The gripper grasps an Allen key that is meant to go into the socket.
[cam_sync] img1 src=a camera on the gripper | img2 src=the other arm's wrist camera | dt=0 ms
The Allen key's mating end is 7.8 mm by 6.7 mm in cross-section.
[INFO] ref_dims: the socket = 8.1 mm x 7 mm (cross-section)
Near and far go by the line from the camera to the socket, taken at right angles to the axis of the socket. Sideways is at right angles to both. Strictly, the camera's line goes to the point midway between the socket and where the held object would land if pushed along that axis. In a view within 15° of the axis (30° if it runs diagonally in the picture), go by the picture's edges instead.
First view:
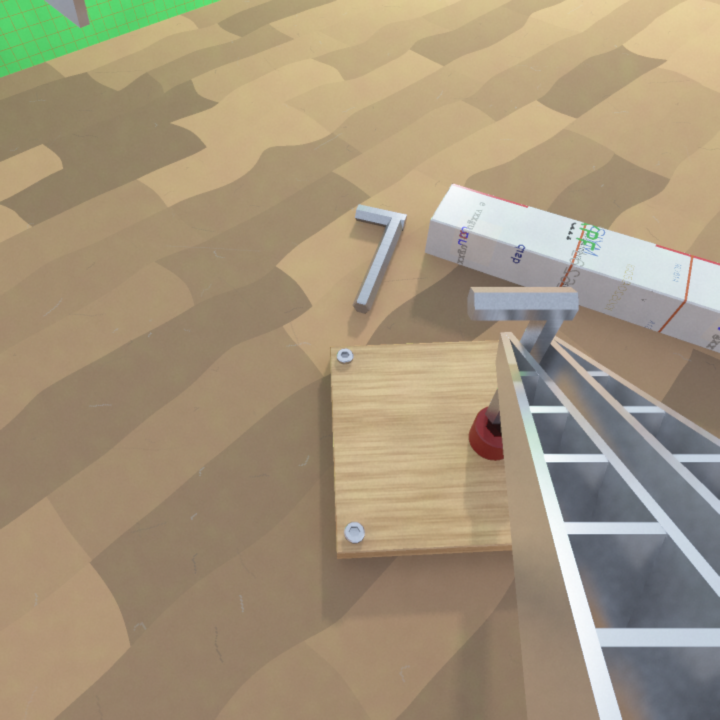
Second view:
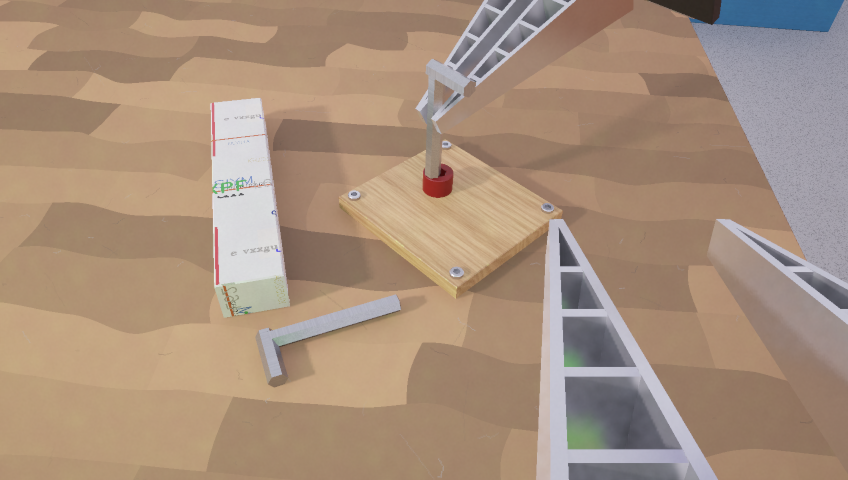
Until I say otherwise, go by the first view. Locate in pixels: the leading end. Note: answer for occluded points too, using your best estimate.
(496, 414)
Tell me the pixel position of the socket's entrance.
(498, 425)
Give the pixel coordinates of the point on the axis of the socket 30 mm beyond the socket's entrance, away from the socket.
(526, 376)
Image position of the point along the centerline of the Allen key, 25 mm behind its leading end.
(518, 373)
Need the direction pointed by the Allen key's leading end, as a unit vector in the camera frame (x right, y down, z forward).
[0.00, 0.57, 0.82]
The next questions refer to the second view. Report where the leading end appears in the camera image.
(432, 174)
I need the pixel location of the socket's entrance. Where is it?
(438, 171)
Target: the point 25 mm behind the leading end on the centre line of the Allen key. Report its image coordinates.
(434, 131)
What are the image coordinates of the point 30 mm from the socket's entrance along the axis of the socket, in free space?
(441, 119)
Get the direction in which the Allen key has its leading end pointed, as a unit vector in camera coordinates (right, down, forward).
[-0.03, 0.72, 0.69]
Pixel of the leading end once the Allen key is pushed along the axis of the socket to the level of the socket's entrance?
(432, 174)
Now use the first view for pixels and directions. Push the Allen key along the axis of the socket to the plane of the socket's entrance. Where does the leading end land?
(496, 415)
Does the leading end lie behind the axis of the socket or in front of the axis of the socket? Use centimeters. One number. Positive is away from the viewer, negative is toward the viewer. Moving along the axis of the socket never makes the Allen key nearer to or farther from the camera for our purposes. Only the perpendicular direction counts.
+0.31
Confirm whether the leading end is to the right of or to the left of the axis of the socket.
Left
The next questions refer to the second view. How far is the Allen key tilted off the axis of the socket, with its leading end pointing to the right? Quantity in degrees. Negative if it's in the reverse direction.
0.0
